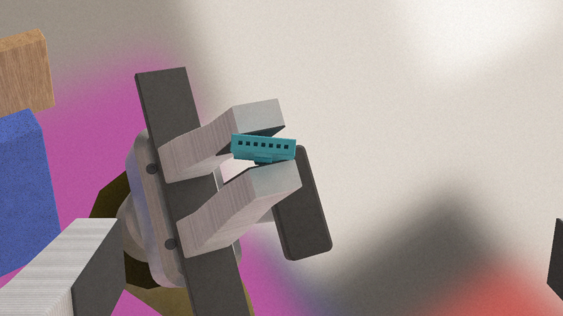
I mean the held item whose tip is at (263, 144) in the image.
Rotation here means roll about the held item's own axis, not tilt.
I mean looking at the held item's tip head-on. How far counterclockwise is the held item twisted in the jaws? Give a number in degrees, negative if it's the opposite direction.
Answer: -20
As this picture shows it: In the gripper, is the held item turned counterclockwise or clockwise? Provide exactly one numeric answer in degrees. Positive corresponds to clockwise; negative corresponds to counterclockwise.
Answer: 20
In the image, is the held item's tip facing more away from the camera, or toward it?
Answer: toward
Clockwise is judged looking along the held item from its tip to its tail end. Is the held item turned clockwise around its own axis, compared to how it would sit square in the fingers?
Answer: yes
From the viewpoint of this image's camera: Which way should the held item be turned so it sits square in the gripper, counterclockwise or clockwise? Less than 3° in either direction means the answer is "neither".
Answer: counterclockwise
